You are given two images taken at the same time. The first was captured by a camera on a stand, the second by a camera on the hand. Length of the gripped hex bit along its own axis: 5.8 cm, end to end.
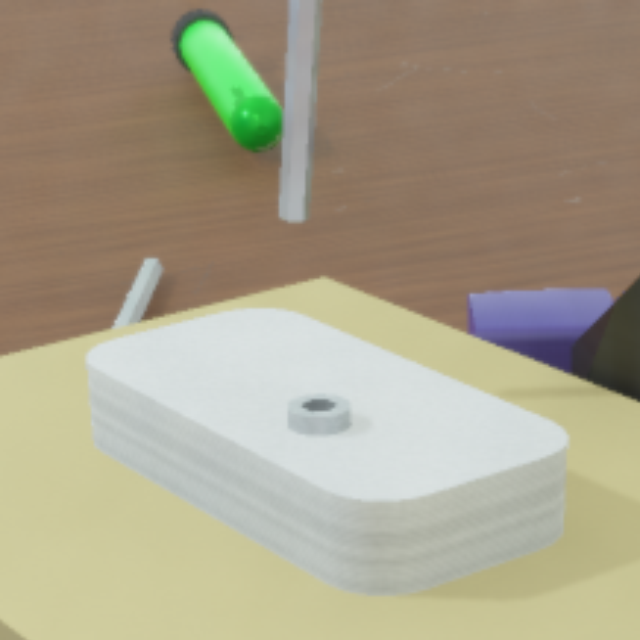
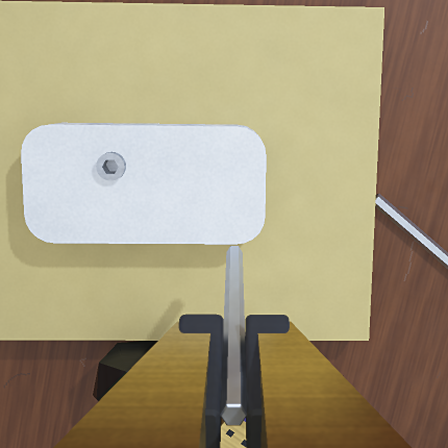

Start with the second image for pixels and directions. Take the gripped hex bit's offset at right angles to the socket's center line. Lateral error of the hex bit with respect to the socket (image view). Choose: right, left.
Right

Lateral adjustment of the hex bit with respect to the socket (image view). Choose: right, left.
Left

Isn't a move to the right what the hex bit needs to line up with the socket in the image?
No

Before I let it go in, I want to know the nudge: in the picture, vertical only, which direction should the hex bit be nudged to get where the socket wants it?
Up

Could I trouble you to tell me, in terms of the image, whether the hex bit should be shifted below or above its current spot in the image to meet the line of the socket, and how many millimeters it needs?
Above, 18.0 mm

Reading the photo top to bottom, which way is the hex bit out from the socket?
Toward the bottom

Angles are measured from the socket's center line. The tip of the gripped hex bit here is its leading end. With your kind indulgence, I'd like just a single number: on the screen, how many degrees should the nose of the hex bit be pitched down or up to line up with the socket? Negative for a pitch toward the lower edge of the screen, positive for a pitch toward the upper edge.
-6°

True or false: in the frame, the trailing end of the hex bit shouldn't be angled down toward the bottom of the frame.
True

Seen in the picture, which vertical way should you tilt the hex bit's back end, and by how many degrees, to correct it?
Up, 6°
